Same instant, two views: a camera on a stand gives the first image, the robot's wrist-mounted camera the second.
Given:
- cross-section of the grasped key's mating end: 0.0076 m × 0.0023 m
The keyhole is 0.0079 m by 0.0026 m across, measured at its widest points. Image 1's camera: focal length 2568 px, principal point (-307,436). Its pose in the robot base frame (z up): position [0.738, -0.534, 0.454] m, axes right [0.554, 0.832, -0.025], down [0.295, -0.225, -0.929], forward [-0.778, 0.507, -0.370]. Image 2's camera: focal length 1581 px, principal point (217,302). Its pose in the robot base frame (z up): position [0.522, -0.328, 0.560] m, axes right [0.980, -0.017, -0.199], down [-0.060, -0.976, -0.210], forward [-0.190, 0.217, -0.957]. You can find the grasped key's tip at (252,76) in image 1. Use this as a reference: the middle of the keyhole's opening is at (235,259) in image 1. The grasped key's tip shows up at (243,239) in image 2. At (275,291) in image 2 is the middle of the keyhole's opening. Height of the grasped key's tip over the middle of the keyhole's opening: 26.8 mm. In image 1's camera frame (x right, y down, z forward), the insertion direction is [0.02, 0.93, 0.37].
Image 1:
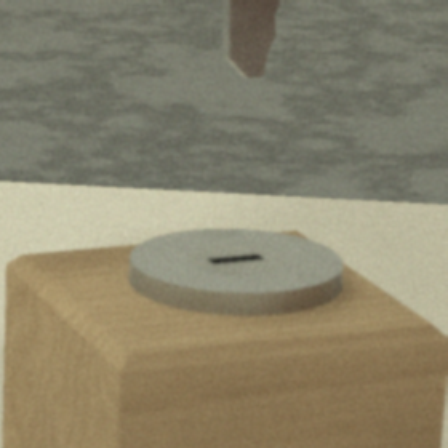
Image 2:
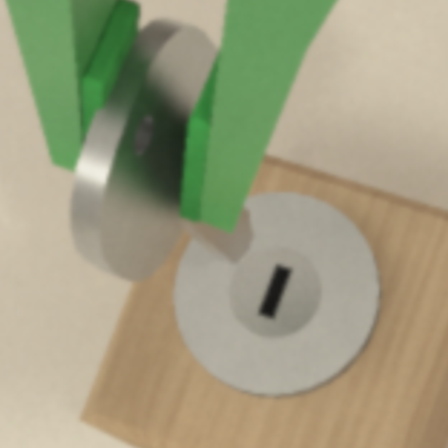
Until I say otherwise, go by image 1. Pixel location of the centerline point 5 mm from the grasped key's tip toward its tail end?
(252,40)

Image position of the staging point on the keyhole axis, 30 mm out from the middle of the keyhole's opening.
(247,53)

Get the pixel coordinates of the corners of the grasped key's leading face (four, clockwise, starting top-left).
(241,75), (257,73), (263,76), (248,78)

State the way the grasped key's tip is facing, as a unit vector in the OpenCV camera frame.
[0.07, 0.94, 0.33]

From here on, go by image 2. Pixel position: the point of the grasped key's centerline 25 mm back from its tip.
(191,189)

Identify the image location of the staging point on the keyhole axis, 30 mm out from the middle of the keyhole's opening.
(236,240)

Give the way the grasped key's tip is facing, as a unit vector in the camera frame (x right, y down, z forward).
[0.25, 0.19, 0.95]

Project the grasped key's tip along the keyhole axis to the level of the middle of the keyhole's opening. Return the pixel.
(277,285)

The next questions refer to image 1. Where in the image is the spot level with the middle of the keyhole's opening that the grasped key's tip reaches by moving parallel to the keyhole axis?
(242,258)

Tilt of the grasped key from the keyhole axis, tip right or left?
Right

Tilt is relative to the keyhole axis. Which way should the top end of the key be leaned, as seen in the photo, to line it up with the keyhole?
Right

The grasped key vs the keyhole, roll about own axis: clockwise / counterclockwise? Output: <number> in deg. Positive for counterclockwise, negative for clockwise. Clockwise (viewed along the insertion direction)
-0.7

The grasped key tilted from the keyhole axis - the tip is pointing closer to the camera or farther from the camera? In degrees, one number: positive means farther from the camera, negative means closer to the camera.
-1.6

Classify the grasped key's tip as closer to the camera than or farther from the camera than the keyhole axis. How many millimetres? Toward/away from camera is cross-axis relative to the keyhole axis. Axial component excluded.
0 mm
